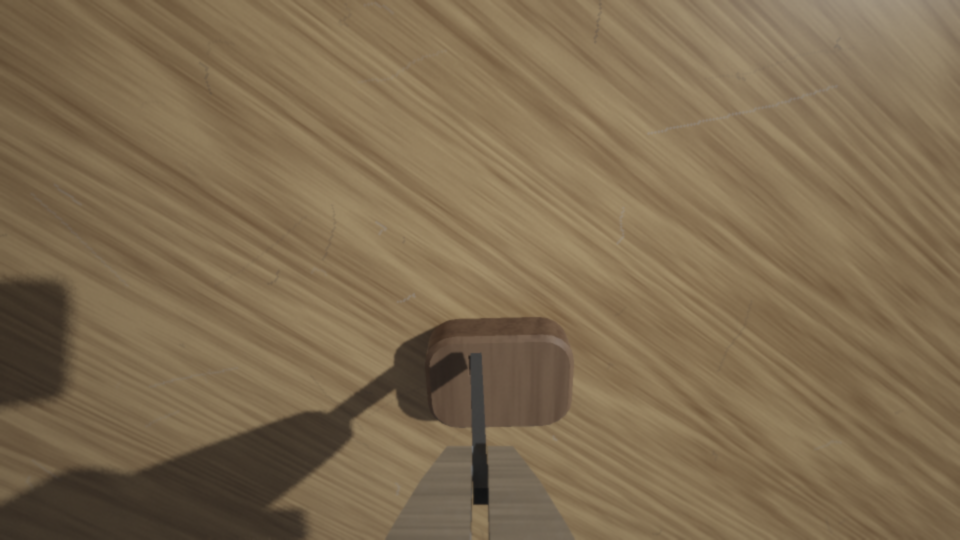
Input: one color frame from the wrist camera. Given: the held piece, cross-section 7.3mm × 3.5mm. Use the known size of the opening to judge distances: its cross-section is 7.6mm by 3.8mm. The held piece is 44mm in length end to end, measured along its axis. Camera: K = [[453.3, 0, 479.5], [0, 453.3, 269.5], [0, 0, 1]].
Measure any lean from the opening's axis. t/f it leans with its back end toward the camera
false

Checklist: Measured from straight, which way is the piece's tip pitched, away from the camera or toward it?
The tip is pitched 13° toward the camera.

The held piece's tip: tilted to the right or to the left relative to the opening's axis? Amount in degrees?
Left, 2 degrees

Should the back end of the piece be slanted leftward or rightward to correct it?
It should be slanted leftward.

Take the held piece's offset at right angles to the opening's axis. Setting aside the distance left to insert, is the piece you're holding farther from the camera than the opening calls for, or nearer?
Nearer

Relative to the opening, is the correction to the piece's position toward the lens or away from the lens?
Away from the lens

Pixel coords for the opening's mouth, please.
(474, 365)

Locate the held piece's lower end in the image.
(475, 361)

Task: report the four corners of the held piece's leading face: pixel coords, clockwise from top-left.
(470, 352), (481, 352), (481, 369), (470, 369)

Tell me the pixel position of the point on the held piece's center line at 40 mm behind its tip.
(480, 480)

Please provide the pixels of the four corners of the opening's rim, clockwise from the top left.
(468, 356), (479, 355), (480, 375), (468, 375)

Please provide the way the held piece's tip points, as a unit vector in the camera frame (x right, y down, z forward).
[-0.03, -0.56, 0.83]

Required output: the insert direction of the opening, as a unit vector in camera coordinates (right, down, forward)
[0.00, -0.36, 0.93]

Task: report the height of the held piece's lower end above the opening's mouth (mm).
5.2 mm

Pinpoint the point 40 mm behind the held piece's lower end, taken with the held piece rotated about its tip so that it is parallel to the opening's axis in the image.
(474, 455)

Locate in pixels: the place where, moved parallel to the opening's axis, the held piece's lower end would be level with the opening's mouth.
(476, 352)
